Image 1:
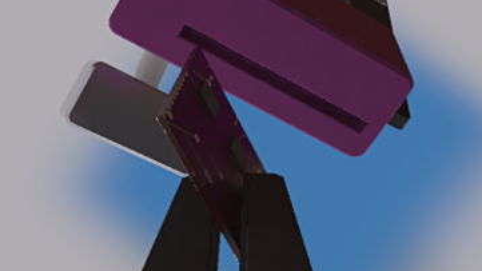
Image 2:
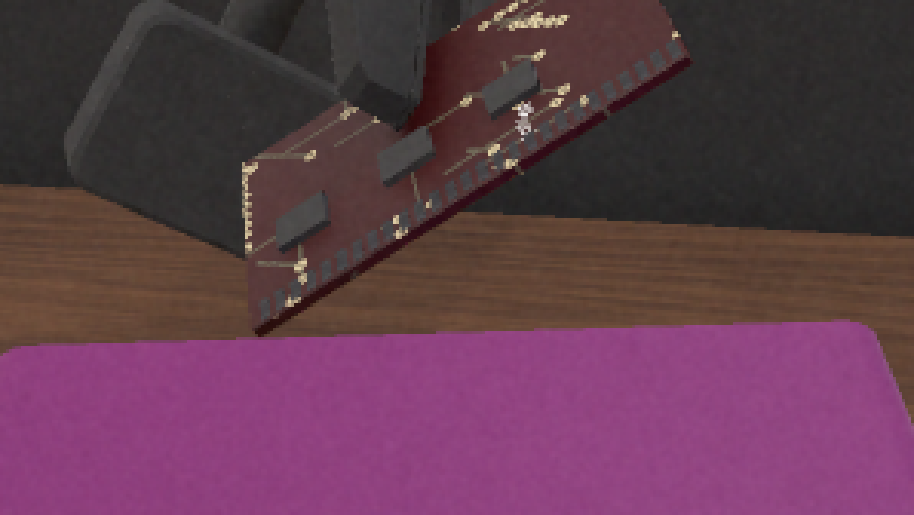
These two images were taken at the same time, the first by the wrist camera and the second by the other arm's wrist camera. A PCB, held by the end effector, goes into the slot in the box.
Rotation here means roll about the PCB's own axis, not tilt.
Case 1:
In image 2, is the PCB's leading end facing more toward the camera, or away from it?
Toward
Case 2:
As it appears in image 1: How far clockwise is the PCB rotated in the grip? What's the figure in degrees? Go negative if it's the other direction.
-25.7
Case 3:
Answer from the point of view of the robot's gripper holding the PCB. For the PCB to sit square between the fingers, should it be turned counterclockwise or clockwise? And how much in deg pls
Clockwise, 25.7°
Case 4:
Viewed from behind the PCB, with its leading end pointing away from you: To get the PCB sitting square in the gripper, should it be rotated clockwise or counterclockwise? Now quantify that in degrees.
Clockwise, 25.7°
